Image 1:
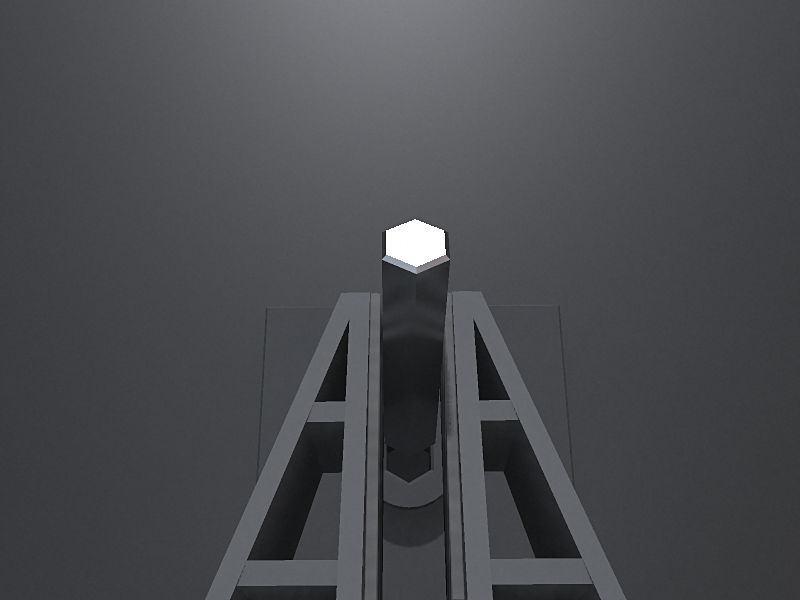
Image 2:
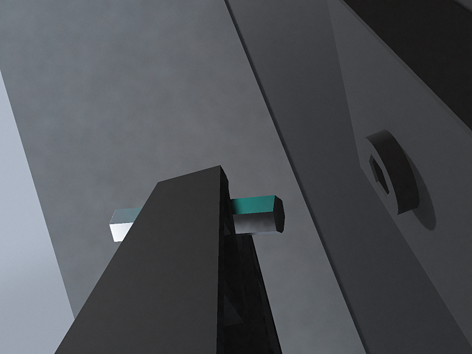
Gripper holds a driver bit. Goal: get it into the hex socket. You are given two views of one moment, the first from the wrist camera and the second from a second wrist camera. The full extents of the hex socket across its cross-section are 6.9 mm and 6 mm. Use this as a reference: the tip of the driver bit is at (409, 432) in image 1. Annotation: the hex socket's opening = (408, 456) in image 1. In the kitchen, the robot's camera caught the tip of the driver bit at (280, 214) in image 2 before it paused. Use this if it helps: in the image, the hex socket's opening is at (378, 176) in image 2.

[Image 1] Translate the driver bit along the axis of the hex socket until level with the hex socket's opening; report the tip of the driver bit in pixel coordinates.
(408, 456)
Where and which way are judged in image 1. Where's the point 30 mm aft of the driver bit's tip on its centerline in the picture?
(415, 248)
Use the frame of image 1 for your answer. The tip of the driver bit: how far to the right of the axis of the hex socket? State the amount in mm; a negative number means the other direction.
0.0
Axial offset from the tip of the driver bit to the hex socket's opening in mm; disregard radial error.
16.7 mm
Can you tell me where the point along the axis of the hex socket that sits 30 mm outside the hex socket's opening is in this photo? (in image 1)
(410, 407)
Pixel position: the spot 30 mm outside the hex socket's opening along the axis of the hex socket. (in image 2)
(205, 243)
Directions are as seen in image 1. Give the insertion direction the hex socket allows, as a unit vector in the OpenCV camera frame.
[0.00, 0.35, 0.94]
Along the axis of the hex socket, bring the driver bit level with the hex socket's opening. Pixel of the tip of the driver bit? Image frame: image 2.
(378, 176)
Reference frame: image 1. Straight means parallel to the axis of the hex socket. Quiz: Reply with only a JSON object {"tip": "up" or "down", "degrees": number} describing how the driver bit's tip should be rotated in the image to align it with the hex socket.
{"tip": "up", "degrees": 21}
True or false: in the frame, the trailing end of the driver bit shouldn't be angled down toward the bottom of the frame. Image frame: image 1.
False
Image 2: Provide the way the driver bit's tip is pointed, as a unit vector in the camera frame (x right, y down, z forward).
[0.94, -0.10, -0.32]
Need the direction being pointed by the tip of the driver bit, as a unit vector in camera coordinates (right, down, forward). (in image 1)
[-0.01, 0.66, 0.75]
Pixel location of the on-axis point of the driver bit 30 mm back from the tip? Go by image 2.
(121, 226)
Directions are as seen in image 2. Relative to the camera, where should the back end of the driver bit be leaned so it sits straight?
Toward the camera
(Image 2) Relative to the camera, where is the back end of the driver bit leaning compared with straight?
Away from the camera
